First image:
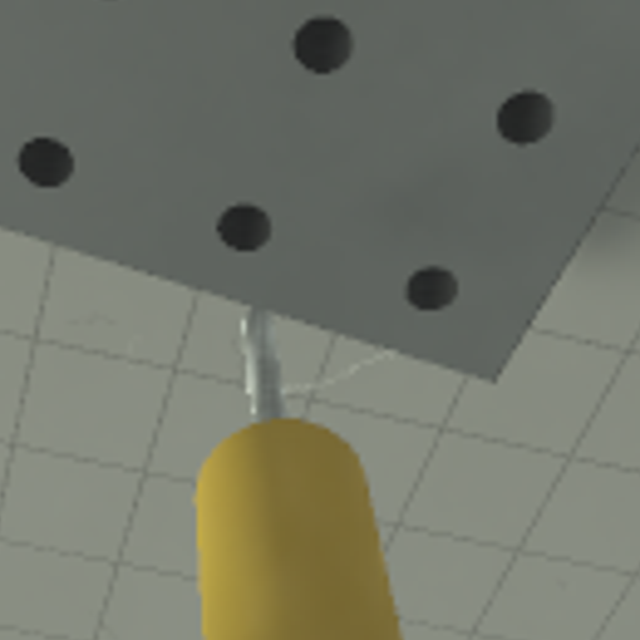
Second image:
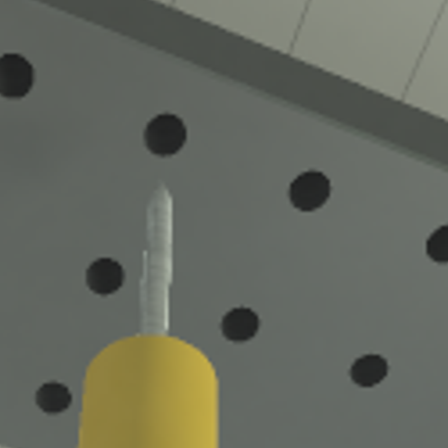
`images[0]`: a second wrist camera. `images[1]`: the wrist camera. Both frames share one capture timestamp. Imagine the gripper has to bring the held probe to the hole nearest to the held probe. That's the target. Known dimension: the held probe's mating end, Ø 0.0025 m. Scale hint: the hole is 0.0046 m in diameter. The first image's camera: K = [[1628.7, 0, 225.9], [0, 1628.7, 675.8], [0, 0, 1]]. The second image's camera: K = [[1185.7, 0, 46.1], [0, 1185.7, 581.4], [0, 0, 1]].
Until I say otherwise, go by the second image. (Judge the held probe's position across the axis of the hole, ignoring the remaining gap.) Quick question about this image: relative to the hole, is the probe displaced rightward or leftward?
It's displaced leftward.
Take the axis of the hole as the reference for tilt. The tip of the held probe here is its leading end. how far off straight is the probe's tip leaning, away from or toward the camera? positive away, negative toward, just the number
-11.2°
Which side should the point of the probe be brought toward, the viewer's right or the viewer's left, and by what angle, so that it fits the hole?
The viewer's left, 6.2°
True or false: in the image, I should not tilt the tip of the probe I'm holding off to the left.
False
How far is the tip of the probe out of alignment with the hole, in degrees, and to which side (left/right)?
6.2 degrees, right
